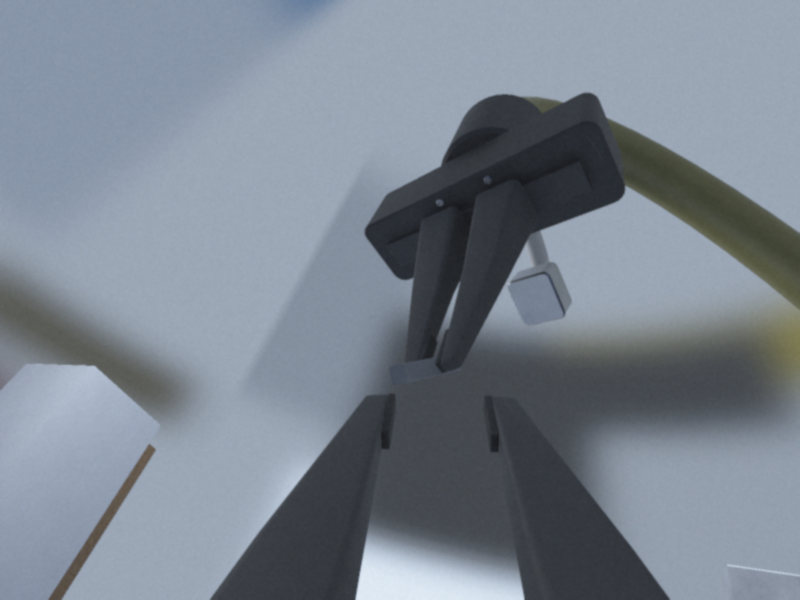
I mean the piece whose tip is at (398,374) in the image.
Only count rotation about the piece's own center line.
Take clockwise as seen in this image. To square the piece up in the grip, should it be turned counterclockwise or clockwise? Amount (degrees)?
0°
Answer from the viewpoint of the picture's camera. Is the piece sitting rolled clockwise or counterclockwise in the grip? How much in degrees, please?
0°
